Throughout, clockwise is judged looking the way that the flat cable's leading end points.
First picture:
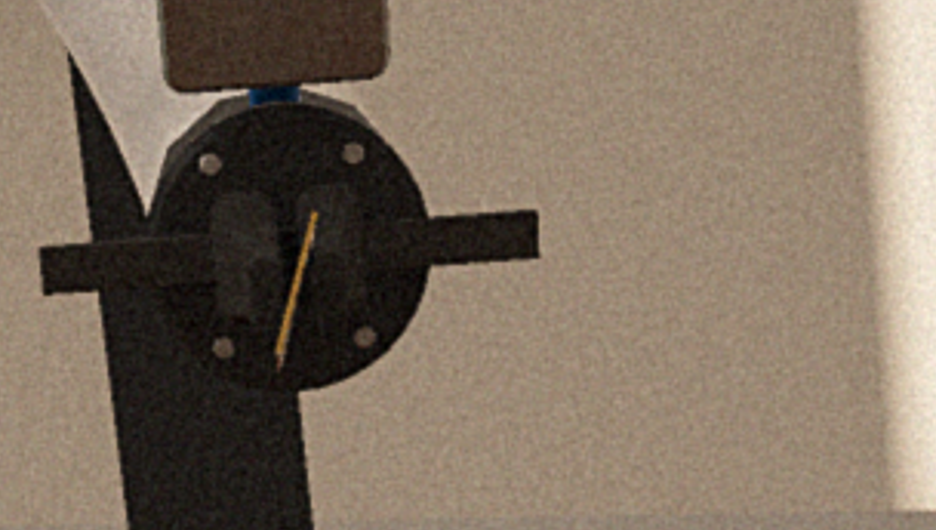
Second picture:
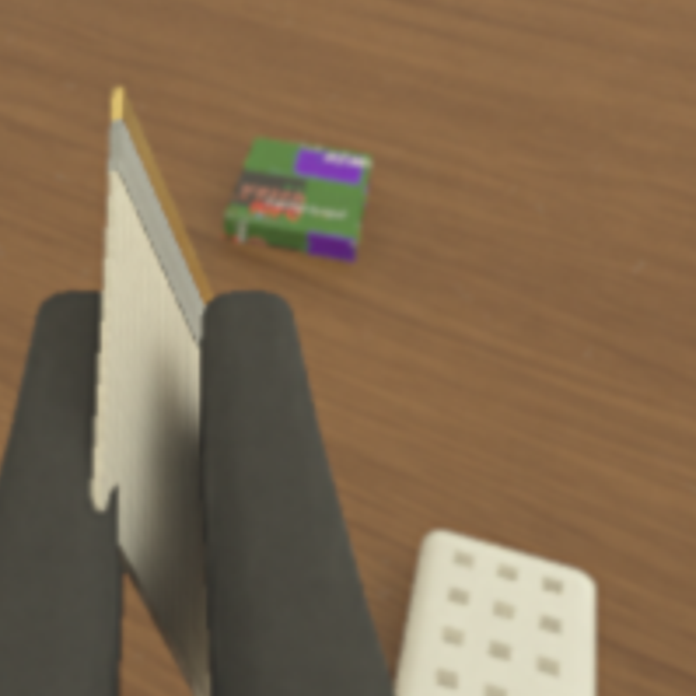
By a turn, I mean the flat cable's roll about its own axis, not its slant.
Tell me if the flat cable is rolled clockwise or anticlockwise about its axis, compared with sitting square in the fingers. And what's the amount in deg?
anticlockwise, 19°
